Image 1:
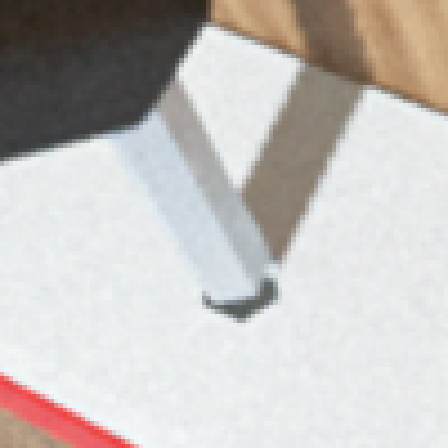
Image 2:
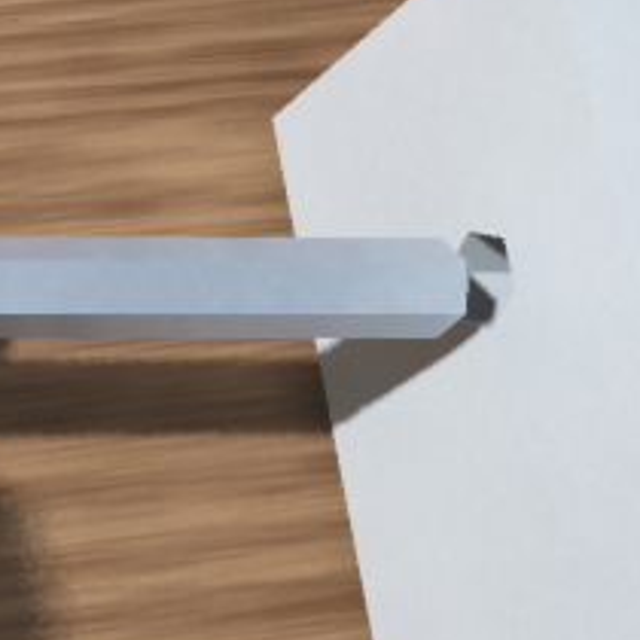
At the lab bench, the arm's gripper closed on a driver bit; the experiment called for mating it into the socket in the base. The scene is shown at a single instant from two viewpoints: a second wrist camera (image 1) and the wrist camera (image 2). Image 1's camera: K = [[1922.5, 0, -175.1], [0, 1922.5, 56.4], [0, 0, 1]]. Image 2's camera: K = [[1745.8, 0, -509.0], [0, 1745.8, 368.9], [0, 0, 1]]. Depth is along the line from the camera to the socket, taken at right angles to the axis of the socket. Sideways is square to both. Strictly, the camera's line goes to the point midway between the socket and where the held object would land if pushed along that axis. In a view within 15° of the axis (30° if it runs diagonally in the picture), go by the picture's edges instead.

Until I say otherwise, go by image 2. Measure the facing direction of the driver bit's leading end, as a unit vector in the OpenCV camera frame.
[0.99, 0.00, 0.10]

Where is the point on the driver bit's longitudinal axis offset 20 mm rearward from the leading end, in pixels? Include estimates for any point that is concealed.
(172, 287)

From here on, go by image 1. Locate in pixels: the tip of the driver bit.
(230, 266)

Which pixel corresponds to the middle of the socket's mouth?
(240, 282)

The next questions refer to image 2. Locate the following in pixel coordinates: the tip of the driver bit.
(444, 287)

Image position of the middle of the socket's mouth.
(479, 280)

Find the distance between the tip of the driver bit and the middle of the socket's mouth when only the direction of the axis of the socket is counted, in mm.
3

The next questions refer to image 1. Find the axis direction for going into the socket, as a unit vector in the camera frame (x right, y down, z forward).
[0.37, 0.43, 0.82]

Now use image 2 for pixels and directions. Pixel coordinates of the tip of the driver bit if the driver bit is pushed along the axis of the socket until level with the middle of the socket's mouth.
(478, 288)

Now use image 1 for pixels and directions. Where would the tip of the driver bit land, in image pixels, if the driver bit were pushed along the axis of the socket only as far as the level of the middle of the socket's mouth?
(236, 277)

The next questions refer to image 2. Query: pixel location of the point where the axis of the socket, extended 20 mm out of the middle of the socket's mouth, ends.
(208, 278)

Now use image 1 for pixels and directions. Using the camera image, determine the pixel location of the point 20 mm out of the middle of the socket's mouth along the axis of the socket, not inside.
(189, 193)

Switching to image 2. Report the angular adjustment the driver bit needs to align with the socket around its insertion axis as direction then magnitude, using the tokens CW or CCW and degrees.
CCW 21

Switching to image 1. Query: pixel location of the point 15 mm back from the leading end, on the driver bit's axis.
(192, 199)
